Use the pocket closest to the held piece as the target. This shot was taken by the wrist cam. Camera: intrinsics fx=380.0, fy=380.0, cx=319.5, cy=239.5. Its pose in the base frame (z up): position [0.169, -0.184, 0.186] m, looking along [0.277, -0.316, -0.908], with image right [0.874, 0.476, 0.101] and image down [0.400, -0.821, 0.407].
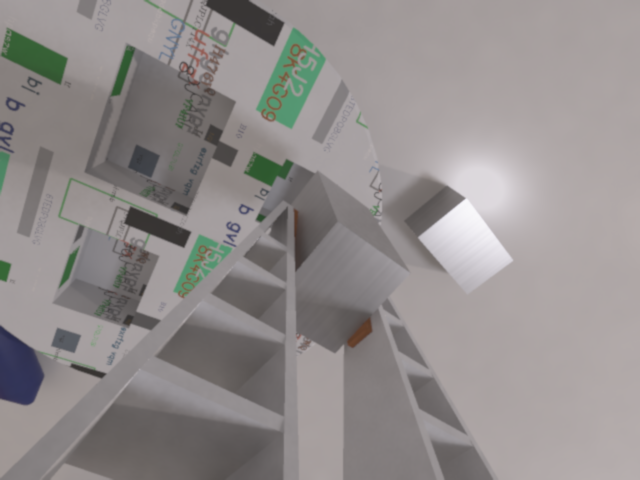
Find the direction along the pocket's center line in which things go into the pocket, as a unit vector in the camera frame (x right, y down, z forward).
[-0.10, -0.41, 0.91]

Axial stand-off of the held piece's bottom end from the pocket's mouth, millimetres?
35 mm

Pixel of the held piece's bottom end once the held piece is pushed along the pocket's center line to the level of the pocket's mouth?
[310, 192]

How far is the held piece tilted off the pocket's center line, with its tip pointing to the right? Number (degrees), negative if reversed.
0

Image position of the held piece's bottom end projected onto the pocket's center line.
[299, 234]

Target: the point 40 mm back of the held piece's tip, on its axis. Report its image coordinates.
[332, 279]

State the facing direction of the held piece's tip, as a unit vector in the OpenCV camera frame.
[-0.10, -0.41, 0.91]

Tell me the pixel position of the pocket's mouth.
[295, 203]

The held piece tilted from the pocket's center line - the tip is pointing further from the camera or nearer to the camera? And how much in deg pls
0°

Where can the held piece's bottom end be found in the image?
[317, 222]

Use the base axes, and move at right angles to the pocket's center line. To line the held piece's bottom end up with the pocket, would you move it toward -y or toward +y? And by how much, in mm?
-y, 7 mm

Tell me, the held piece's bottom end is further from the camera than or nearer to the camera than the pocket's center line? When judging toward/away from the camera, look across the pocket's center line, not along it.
Nearer

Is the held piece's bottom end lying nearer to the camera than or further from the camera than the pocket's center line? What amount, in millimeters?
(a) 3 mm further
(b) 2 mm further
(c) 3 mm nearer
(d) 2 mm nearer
c

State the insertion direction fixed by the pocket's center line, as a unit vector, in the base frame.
[0.00, 0.00, -1.00]

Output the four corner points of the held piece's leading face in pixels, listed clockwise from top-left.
[317, 170], [368, 208], [317, 268], [267, 235]

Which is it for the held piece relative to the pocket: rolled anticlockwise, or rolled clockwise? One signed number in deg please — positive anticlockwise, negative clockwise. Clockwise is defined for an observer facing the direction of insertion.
-9

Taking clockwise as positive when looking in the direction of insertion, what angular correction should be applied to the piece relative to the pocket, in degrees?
-9°
